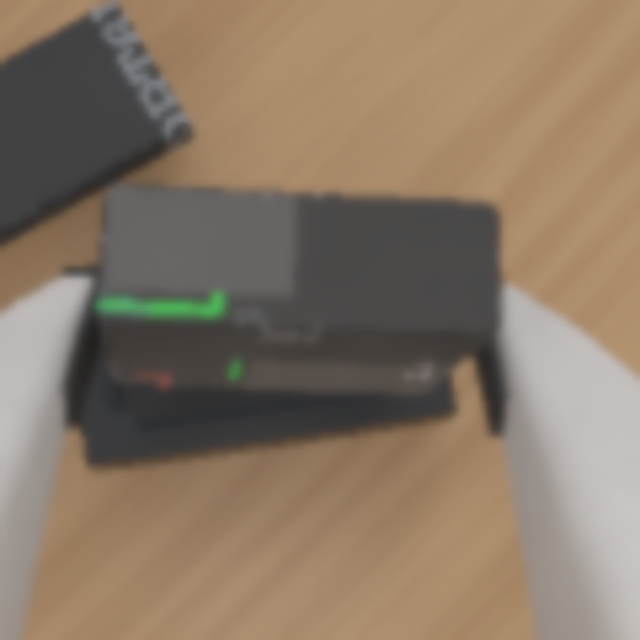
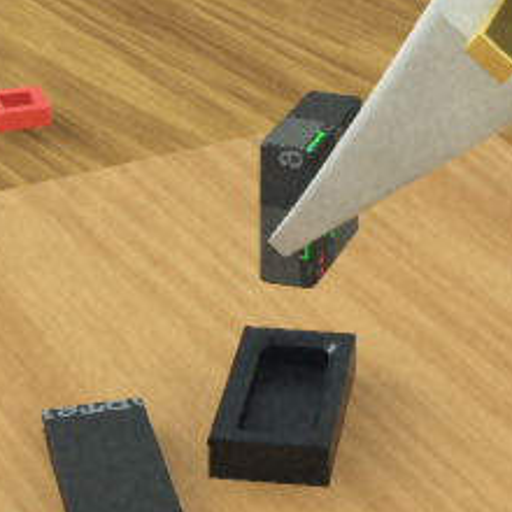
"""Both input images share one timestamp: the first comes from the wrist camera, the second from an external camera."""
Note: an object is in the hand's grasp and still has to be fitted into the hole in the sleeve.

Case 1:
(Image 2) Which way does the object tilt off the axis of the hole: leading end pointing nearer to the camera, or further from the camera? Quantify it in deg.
4 degrees nearer
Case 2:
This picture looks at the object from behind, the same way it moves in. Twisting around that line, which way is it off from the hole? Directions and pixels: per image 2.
Clockwise.
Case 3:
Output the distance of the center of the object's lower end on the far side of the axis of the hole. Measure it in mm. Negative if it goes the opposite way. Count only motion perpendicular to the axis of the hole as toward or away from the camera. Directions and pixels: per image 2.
0.6
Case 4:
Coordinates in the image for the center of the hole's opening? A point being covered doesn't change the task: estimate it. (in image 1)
[257, 339]
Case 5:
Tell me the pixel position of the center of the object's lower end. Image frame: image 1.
[274, 332]
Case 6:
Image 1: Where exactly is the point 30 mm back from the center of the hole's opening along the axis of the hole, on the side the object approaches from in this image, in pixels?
[255, 297]
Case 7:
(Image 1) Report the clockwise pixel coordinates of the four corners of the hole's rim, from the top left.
[104, 300], [392, 259], [413, 378], [119, 421]
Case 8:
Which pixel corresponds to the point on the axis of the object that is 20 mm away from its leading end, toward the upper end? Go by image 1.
[288, 297]
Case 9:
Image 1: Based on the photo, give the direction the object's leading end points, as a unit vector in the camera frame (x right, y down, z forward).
[-0.09, 0.30, 0.95]
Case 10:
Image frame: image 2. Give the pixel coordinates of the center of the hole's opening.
[284, 383]
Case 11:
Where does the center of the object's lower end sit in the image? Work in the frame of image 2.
[310, 255]
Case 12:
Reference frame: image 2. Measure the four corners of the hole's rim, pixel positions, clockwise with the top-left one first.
[262, 337], [331, 342], [308, 431], [235, 426]
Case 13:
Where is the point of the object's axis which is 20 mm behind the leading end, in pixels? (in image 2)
[311, 181]
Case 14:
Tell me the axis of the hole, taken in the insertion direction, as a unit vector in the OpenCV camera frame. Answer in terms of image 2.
[-0.01, 0.86, 0.51]
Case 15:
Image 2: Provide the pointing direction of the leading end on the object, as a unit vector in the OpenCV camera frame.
[-0.03, 0.90, 0.44]
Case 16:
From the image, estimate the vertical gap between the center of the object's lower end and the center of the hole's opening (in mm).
37.5
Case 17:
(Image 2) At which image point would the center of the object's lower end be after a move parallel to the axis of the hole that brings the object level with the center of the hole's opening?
[309, 381]
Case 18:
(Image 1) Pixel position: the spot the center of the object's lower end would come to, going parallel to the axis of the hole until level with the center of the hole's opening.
[273, 379]
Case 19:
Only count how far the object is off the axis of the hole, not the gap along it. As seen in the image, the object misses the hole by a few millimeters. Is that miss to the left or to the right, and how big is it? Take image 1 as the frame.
To the right, 2.4 mm
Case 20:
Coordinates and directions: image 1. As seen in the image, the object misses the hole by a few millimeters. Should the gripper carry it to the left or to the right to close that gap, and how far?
To the left, 2.4 mm
